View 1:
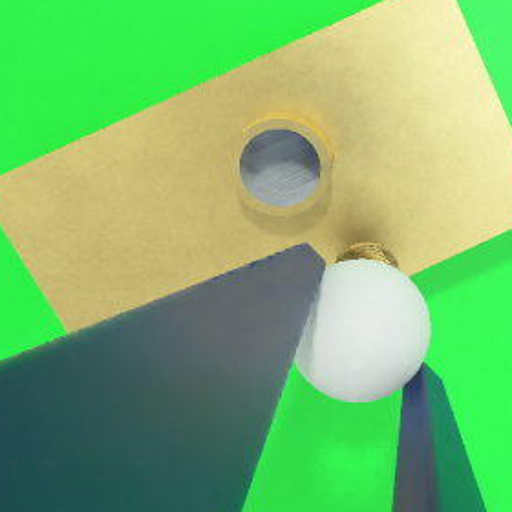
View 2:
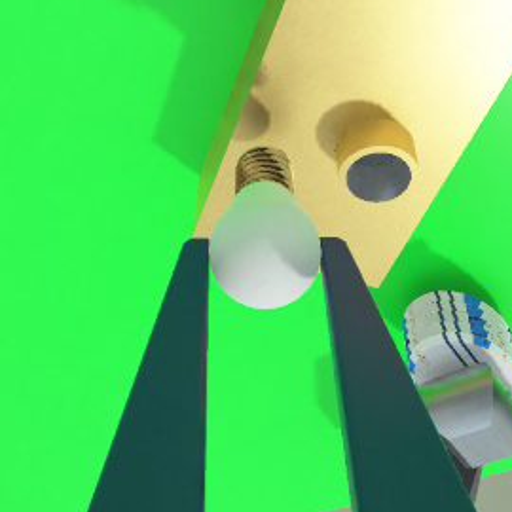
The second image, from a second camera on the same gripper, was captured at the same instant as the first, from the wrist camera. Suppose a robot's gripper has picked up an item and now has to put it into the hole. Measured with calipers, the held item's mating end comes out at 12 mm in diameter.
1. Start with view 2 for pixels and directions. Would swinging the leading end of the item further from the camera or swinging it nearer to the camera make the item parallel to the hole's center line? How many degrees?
1 degree nearer

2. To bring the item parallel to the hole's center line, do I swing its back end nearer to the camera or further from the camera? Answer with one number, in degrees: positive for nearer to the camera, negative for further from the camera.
-1

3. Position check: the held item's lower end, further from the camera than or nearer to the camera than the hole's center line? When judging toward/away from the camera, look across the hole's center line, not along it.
nearer

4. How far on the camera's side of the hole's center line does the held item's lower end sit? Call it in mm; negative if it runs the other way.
+5

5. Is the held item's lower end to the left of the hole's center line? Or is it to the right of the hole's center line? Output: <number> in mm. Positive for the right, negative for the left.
-23

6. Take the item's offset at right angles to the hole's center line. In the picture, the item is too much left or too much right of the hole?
Too much left
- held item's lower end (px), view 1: [366, 273]
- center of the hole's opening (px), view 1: [280, 168]
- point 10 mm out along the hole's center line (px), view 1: [273, 180]
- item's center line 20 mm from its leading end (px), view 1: [361, 316]
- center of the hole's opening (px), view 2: [378, 178]
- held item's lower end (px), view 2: [264, 167]
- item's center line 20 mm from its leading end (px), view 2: [264, 233]
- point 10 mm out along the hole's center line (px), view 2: [382, 210]
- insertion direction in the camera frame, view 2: [0.05, -0.62, 0.79]
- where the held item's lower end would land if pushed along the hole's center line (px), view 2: [264, 166]
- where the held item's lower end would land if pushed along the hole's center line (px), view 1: [366, 272]
